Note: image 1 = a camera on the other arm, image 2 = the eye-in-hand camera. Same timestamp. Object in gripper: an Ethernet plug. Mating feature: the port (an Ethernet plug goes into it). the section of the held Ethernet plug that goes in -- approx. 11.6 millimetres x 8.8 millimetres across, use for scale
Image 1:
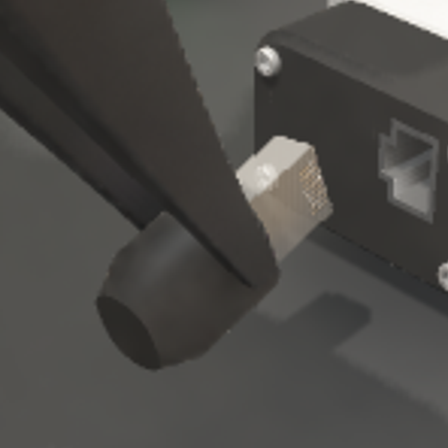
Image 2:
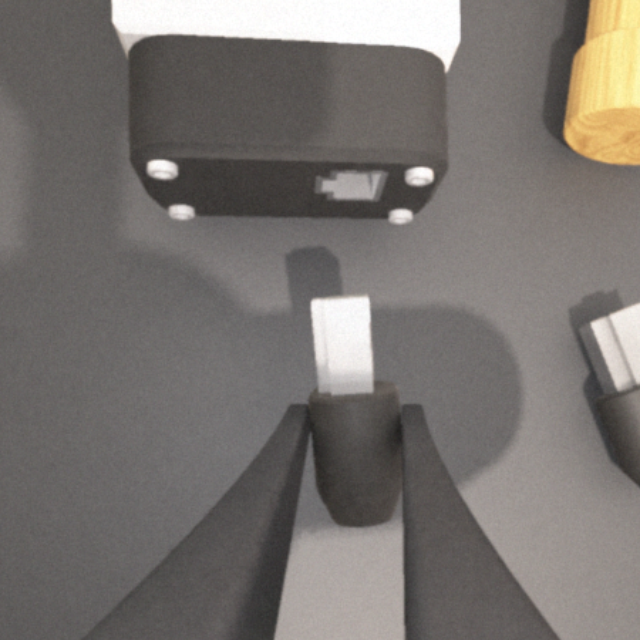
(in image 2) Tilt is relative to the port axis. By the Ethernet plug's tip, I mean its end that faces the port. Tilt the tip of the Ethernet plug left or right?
Right
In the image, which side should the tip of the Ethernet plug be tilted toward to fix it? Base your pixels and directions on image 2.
Right
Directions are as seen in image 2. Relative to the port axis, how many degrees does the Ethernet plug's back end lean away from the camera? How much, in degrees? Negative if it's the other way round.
14
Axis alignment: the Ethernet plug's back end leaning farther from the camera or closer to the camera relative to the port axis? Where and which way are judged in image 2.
farther
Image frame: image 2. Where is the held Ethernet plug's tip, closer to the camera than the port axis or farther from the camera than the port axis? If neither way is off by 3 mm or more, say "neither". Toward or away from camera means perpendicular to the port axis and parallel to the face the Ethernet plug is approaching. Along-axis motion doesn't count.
closer
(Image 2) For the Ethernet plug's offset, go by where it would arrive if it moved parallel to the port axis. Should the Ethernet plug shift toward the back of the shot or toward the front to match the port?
Toward the back
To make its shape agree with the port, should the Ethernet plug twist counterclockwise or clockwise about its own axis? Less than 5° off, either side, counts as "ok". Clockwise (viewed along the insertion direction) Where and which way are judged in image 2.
clockwise
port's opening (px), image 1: [412, 171]
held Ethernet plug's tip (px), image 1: [306, 172]
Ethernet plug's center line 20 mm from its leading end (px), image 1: [212, 257]
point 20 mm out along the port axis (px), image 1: [320, 220]
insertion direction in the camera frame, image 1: [0.68, -0.42, 0.61]
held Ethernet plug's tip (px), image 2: [346, 296]
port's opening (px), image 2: [356, 186]
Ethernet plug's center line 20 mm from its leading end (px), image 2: [356, 419]
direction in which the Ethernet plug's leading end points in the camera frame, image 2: [-0.07, -0.98, -0.20]
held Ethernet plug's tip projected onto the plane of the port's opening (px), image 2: [344, 171]
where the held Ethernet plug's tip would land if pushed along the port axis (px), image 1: [402, 125]
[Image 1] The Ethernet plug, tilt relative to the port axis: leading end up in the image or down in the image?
up
